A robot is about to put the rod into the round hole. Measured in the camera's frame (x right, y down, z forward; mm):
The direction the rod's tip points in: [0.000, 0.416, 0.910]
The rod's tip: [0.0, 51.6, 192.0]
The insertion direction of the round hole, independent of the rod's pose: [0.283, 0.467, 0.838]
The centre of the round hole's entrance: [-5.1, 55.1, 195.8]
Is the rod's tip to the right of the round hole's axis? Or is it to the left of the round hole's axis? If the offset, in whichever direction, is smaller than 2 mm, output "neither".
right
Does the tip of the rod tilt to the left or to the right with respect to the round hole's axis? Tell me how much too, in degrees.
16° left
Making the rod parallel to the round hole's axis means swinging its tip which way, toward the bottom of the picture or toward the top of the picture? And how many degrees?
5° down
